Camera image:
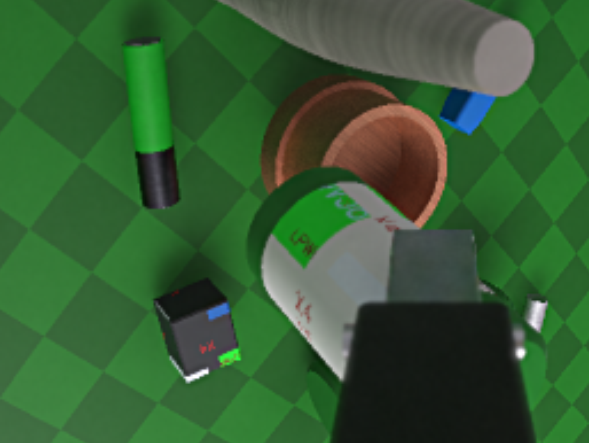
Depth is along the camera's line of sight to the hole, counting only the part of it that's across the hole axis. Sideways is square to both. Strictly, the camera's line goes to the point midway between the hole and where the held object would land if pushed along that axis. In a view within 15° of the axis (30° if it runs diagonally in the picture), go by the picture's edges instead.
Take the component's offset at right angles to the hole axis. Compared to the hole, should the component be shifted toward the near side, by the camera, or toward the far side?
Toward the far side, 21.8 mm.
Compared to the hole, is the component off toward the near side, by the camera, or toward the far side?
Toward the near side, 21.8 mm.
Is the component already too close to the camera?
Yes
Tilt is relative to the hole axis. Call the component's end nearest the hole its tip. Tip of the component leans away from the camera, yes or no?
No
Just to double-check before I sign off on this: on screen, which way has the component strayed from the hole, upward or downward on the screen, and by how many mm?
Downward, 20.9 mm
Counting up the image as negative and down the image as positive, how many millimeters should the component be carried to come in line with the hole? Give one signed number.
-20.9 mm
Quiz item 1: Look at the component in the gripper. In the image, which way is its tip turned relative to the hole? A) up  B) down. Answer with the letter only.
A
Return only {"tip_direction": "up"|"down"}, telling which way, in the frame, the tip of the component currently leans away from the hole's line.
{"tip_direction": "up"}
